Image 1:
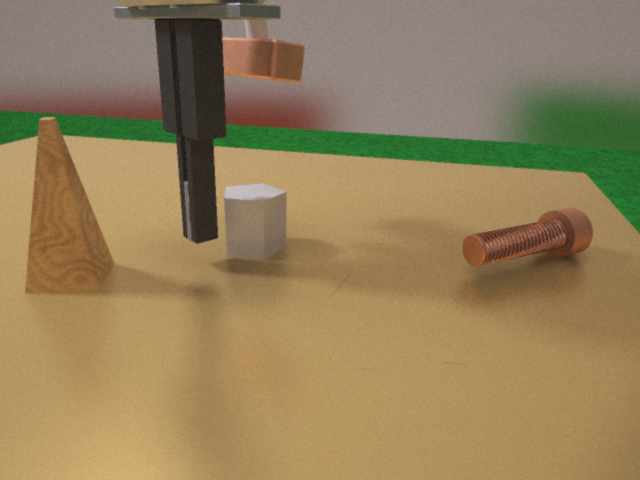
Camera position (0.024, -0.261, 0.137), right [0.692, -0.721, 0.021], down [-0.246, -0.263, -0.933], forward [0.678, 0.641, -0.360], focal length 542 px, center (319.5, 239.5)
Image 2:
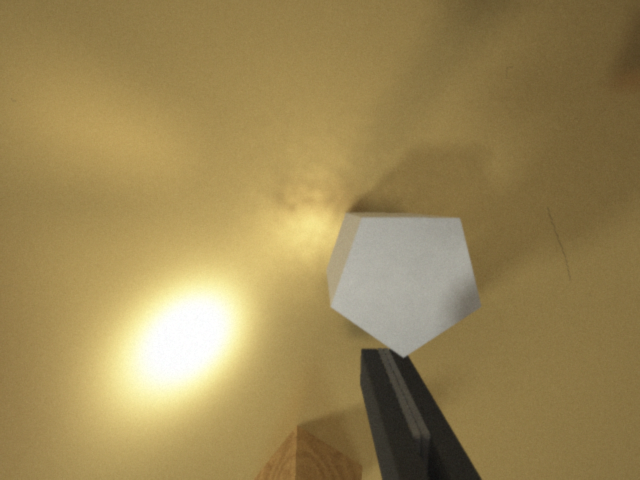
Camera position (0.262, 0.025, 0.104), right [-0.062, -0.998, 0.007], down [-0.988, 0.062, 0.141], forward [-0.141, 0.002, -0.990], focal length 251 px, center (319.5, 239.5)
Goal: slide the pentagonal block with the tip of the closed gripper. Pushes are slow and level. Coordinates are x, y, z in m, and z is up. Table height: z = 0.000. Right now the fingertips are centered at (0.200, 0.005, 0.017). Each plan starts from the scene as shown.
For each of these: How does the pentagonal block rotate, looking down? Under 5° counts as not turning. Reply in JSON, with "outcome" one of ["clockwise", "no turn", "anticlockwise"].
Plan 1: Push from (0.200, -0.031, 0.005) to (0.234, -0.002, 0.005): {"outcome": "no turn"}
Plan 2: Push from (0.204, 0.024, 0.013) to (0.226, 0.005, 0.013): {"outcome": "anticlockwise"}
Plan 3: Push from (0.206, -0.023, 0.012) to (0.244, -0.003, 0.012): {"outcome": "anticlockwise"}
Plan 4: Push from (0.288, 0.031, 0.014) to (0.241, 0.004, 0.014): {"outcome": "no turn"}
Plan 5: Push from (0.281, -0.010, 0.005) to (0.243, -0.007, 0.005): {"outcome": "clockwise"}
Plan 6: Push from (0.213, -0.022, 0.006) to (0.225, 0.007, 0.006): {"outcome": "clockwise"}
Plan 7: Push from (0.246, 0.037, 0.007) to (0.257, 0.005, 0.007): {"outcome": "clockwise"}
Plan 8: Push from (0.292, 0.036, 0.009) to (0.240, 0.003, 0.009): {"outcome": "no turn"}
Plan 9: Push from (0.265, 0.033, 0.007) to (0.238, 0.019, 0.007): {"outcome": "anticlockwise"}
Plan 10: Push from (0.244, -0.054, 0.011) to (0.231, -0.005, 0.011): {"outcome": "clockwise"}
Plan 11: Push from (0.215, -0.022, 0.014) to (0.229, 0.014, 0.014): {"outcome": "clockwise"}
